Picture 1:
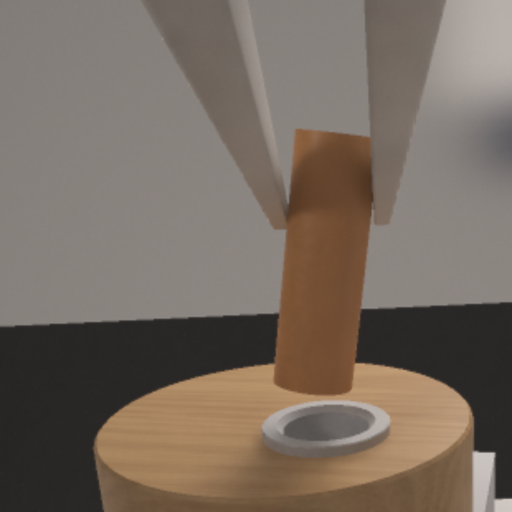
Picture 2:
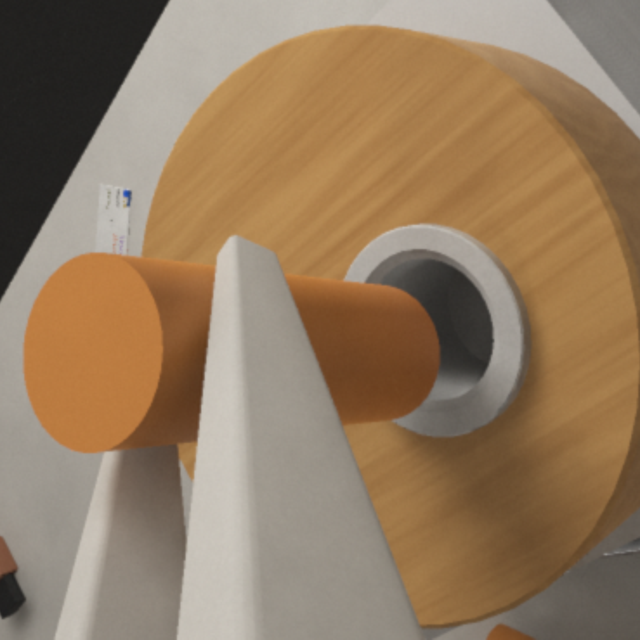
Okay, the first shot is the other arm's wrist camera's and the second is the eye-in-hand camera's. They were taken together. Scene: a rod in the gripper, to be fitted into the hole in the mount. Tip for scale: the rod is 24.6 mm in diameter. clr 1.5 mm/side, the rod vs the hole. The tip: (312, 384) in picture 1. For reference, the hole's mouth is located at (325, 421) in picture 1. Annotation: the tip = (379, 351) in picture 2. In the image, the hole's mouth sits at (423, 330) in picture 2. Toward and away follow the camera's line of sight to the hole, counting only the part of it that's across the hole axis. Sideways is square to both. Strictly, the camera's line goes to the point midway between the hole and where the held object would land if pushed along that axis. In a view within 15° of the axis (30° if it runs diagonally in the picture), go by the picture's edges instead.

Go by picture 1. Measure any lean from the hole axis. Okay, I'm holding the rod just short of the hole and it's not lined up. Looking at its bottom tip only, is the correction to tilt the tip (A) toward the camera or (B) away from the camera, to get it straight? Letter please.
B
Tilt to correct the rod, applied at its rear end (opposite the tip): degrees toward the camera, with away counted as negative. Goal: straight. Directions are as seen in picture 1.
3°
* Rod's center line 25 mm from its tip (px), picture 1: (320, 305)
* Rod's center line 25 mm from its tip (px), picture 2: (305, 351)
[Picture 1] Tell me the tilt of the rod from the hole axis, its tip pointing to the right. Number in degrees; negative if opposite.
-9
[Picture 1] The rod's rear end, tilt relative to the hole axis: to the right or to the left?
Right
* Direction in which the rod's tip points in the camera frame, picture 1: [-0.11, 0.96, 0.26]
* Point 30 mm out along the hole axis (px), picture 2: (335, 355)
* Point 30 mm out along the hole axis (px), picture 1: (319, 329)
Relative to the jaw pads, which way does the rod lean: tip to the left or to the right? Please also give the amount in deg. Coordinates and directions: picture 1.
Left, 9°
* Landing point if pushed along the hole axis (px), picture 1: (315, 422)
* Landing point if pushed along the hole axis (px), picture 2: (413, 341)
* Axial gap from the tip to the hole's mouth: 12.7 mm
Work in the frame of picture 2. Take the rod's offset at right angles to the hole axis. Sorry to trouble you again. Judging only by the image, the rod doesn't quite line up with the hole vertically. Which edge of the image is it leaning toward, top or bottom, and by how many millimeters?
Bottom, 1.5 mm
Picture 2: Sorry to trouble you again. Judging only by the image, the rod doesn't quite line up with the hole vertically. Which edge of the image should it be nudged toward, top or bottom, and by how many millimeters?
Top, 1.5 mm
